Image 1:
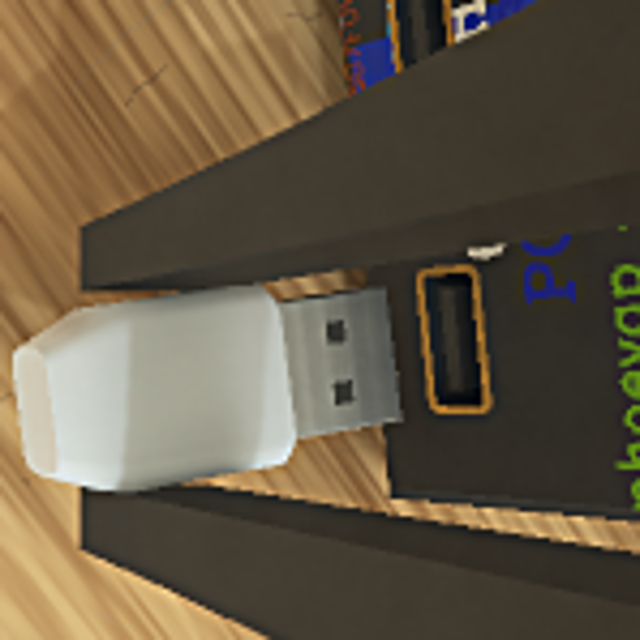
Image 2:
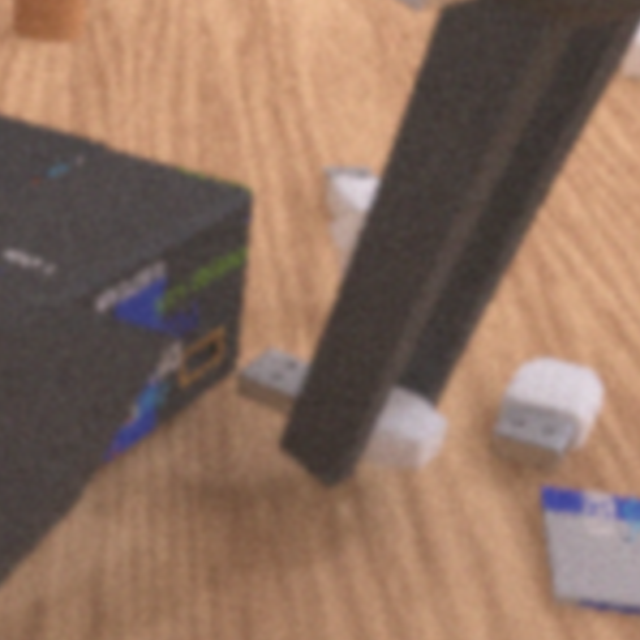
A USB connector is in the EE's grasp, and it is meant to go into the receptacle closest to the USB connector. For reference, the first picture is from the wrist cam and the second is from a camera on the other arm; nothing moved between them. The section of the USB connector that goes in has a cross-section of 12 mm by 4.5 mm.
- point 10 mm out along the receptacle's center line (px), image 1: (367, 353)
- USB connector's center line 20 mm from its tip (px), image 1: (176, 387)
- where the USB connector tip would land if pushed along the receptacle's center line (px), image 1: (461, 339)
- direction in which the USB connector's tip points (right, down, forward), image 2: [-0.86, -0.31, 0.41]
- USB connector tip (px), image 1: (375, 353)
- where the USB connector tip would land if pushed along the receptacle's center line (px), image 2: (201, 352)
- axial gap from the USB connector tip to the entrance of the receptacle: 10.0 mm
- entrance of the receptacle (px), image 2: (201, 356)
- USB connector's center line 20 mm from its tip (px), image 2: (358, 414)
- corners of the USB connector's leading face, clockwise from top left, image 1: (347, 288), (387, 284), (404, 420), (363, 418)
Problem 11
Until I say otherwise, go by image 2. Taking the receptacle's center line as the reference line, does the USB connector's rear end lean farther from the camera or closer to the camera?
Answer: farther
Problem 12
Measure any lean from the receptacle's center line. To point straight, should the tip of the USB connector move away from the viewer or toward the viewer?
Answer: away
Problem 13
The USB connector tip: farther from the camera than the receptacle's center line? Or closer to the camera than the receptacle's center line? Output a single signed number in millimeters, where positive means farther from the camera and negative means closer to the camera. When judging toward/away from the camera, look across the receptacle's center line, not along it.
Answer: -0.4
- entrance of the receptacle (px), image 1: (453, 340)
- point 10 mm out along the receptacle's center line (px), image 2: (251, 374)
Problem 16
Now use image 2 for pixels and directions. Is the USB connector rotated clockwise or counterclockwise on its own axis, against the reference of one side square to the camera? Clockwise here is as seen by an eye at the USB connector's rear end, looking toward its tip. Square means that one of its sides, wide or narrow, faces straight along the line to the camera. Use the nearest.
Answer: counterclockwise
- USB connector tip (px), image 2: (252, 370)
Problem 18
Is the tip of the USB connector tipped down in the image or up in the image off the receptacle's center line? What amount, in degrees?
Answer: 4 degrees up
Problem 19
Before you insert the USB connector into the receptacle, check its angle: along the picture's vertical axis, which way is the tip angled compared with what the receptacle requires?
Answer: Up
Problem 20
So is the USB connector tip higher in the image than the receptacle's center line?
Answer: yes
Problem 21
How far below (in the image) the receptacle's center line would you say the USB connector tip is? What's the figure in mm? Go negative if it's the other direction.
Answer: -0.7
